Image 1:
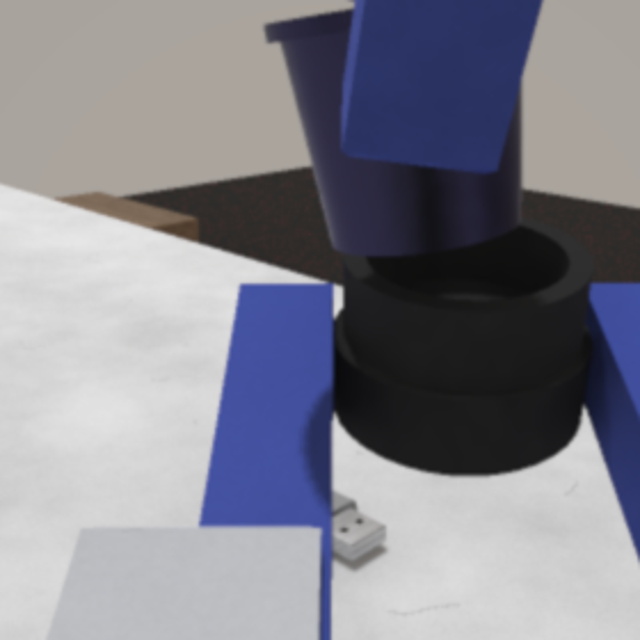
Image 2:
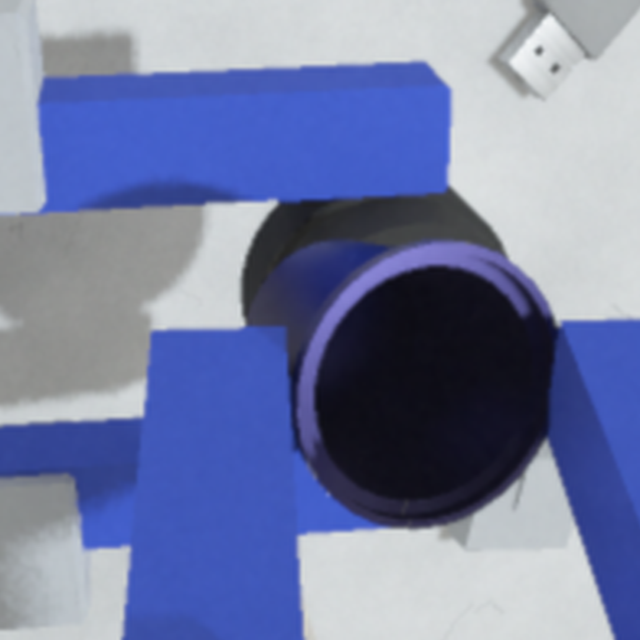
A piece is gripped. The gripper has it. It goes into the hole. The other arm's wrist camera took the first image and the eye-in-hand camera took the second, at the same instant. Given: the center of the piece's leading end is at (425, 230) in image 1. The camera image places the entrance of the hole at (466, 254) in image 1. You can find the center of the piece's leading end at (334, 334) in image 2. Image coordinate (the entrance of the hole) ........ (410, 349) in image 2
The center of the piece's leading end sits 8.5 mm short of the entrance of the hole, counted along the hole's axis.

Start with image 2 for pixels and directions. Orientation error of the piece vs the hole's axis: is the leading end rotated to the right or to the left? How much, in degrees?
10° left
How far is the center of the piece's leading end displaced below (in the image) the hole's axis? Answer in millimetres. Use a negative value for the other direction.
-7
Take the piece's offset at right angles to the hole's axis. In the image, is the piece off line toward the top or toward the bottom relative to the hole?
Toward the top
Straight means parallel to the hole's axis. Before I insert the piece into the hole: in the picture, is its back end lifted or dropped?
Lifted
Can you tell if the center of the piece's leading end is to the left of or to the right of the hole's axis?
left
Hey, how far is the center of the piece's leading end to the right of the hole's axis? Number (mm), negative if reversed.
-12
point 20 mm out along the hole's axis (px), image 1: (477, 107)
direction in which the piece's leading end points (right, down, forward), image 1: [0.15, 0.93, 0.32]
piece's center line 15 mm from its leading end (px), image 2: (389, 365)
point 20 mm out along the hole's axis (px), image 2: (458, 419)
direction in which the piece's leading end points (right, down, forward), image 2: [-0.35, -0.29, 0.89]
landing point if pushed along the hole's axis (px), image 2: (318, 307)
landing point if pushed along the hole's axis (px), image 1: (422, 293)
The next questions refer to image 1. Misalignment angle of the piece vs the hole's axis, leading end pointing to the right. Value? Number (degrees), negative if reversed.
10
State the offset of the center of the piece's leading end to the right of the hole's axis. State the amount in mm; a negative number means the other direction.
-5
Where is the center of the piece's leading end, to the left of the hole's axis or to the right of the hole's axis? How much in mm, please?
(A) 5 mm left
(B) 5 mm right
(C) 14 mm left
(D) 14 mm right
A
